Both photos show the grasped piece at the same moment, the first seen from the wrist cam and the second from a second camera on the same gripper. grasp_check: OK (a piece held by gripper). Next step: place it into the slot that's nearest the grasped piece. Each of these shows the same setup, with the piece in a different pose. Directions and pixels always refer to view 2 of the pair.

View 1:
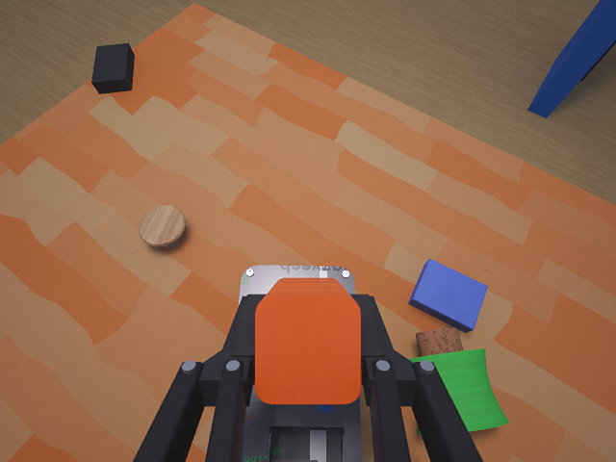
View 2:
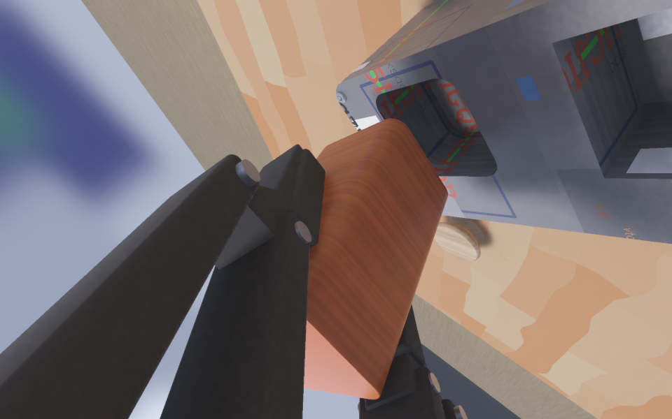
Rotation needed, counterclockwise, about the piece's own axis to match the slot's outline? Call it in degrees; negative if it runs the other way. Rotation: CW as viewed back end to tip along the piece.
-0.9
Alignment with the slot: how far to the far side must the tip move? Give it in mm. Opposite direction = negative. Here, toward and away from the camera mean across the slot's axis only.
-6.8
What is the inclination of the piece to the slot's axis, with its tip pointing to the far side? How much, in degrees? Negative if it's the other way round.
20.5

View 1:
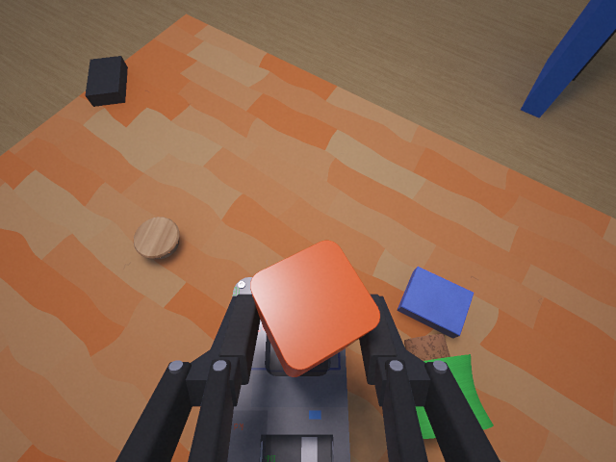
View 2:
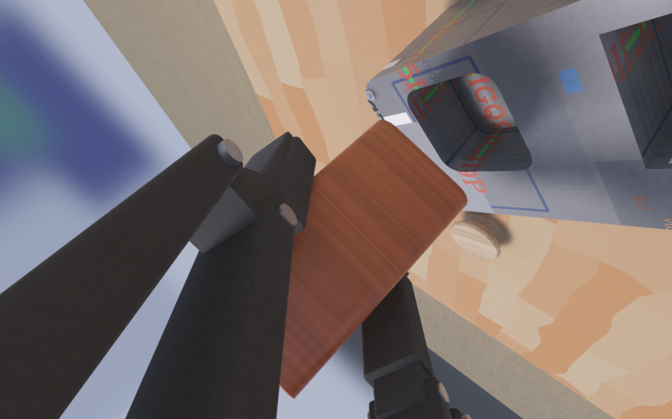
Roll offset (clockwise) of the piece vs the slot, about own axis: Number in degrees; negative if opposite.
-29.0
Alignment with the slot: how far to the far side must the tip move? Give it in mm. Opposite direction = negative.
0.9
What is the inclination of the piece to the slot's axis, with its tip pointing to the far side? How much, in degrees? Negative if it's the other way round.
1.8
